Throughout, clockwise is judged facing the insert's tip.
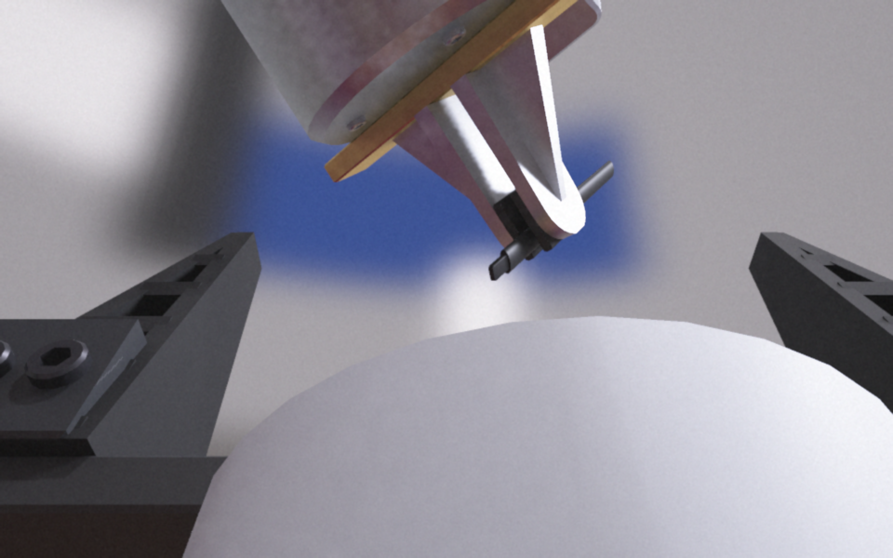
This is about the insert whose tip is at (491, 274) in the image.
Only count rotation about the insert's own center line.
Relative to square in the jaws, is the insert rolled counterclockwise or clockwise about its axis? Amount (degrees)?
Clockwise, 25 degrees
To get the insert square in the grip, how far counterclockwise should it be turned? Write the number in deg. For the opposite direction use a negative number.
+25
